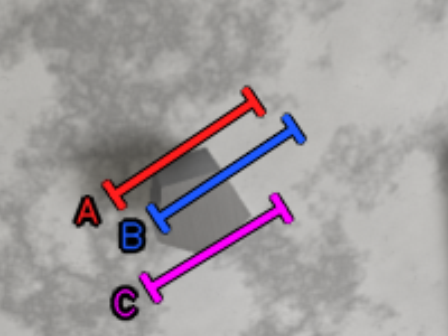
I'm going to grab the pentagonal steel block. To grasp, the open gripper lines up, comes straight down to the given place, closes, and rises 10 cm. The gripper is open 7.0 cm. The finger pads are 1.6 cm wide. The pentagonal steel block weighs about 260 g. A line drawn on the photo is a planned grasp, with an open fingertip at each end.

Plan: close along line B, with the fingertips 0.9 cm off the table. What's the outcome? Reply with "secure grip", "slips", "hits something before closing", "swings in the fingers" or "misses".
hits something before closing
